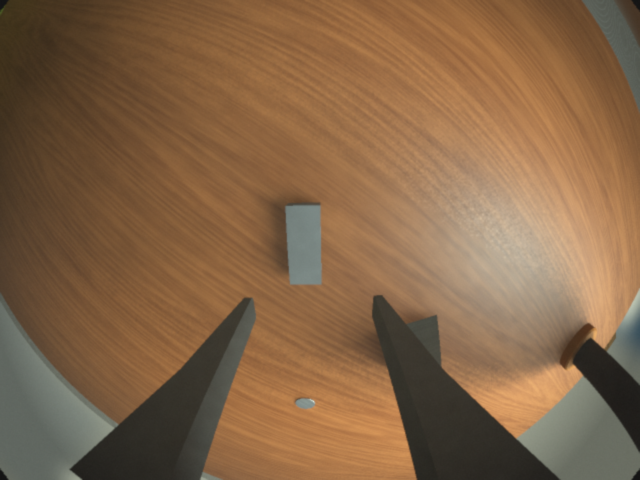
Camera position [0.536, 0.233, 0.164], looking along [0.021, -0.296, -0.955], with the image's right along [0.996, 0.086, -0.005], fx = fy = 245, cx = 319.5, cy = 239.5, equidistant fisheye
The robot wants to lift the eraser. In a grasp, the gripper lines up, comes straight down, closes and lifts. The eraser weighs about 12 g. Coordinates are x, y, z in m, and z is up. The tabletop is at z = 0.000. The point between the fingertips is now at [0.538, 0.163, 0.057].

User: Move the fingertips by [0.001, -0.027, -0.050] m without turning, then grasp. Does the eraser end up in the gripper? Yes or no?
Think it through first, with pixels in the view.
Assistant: Open fingertips: [272, 301] and [355, 299]
Their height above the table: 0.007 m
Way in: clear.
Between the pads: nothing. They close 0.010 m to the side of it.
Answer: No
